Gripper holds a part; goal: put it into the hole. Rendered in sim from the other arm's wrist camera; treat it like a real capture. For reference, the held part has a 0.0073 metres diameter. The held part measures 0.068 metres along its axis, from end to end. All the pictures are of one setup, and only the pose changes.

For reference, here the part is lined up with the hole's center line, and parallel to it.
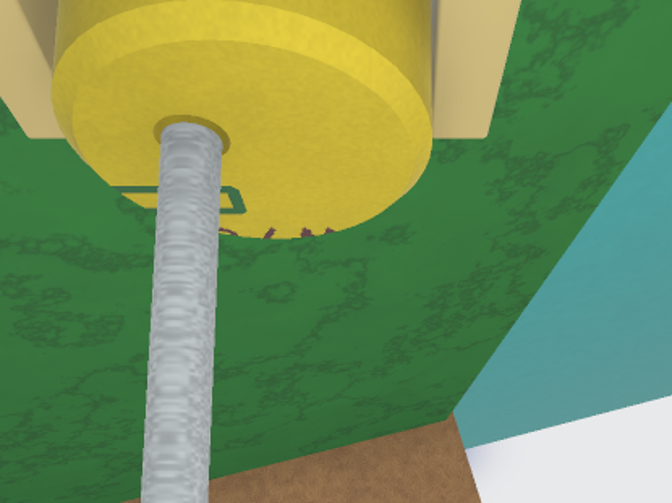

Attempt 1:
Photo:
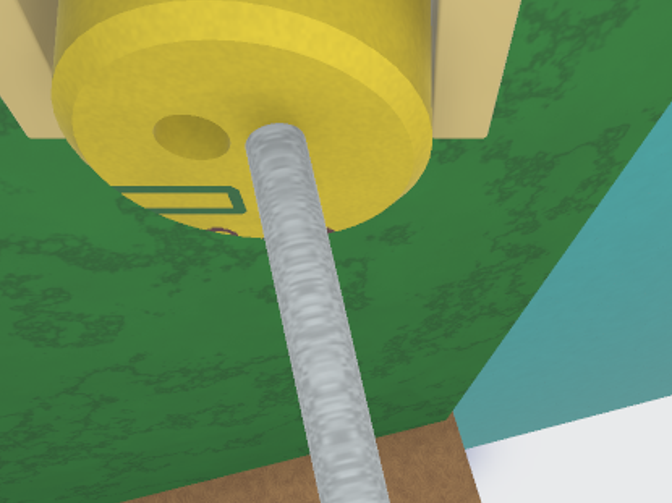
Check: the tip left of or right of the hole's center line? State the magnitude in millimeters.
right, 9.9 mm
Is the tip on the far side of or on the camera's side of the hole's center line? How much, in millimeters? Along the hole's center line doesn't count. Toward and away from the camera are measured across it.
camera's side, 4.5 mm
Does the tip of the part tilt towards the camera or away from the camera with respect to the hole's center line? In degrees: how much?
away, 5.6°
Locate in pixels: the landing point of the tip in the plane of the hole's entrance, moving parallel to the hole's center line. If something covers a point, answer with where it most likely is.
(276,128)

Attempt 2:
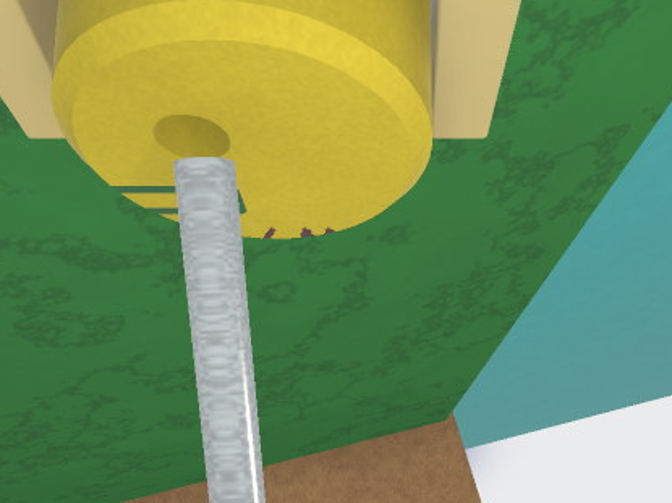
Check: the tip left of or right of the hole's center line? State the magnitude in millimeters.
right, 1.5 mm
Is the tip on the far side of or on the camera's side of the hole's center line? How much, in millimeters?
camera's side, 1.7 mm
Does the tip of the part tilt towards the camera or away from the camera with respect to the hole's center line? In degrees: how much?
towards, 19.9°
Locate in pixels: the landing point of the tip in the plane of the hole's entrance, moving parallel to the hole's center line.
(205,132)

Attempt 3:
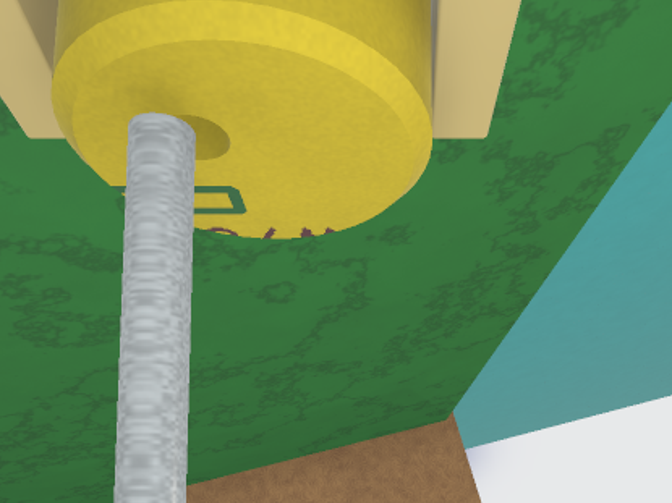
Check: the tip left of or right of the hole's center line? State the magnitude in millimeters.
left, 3.4 mm
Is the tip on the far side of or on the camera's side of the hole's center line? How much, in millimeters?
camera's side, 5.9 mm
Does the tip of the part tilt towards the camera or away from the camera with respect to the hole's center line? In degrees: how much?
towards, 2.5°
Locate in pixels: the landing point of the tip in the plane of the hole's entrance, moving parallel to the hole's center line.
(164,102)

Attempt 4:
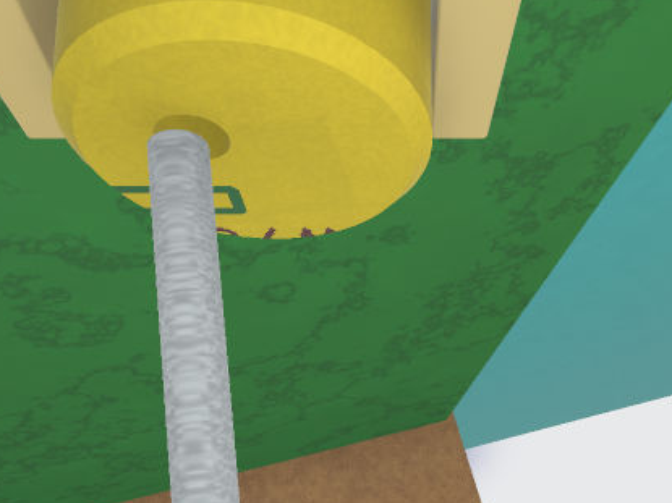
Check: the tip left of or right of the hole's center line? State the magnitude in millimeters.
left, 1.6 mm
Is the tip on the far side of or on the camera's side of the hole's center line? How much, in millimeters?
camera's side, 0.7 mm
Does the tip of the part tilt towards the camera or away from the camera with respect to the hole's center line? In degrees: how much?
away, 3.0°
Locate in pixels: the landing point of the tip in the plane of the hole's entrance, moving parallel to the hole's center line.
(179,132)

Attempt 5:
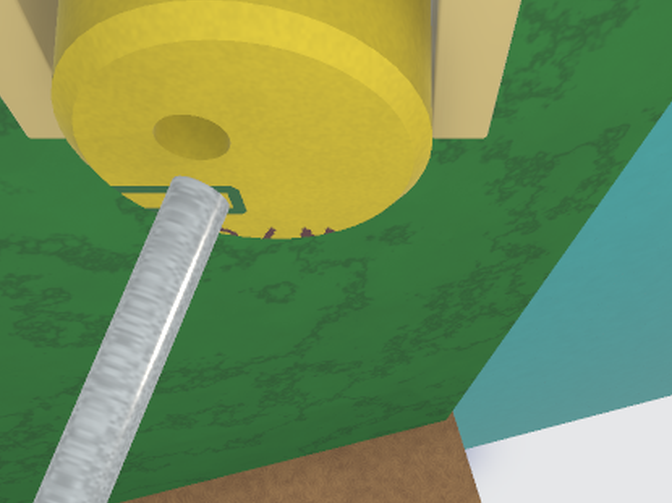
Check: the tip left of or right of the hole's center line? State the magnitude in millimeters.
right, 1.3 mm
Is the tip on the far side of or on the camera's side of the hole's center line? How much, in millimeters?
far side, 0.4 mm
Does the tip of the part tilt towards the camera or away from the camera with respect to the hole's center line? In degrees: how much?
towards, 6.5°
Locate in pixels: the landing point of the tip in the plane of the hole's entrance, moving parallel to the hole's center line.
(203,142)

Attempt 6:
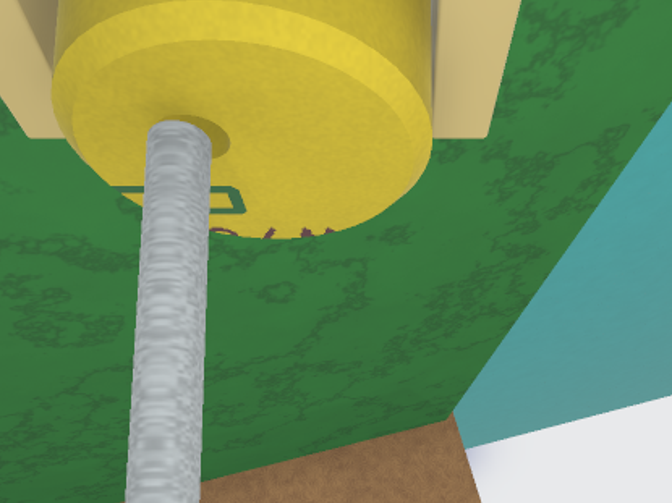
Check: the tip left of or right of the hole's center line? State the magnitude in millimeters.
left, 1.4 mm
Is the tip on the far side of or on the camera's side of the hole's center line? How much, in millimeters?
camera's side, 3.2 mm
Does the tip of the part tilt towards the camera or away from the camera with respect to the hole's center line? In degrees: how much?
away, 5.7°
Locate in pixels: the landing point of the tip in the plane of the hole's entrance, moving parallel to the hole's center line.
(180,120)

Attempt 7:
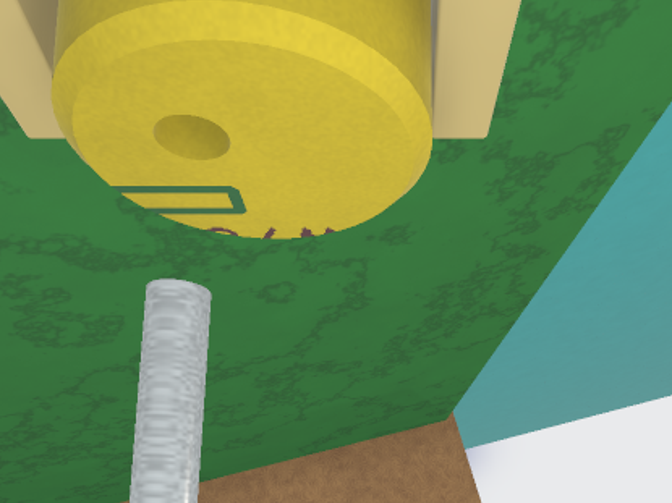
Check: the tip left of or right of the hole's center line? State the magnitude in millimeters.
left, 0.6 mm
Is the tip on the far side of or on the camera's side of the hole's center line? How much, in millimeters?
camera's side, 1.3 mm
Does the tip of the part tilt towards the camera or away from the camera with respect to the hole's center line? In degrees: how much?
towards, 2.2°
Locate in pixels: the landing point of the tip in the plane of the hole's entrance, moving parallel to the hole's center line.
(187,131)
